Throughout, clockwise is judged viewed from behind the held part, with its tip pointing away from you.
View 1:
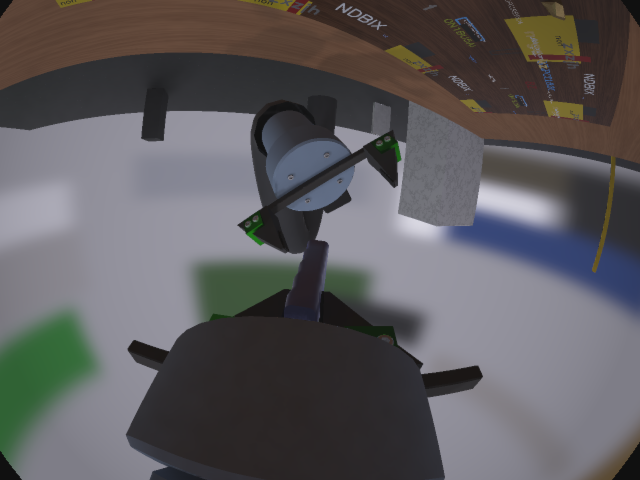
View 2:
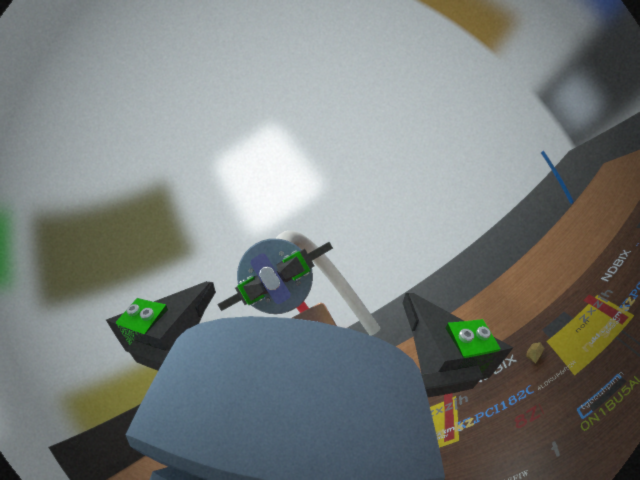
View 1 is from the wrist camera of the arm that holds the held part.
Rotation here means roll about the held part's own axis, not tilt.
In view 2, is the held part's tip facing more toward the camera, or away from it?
Toward

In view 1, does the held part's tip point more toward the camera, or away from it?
Away
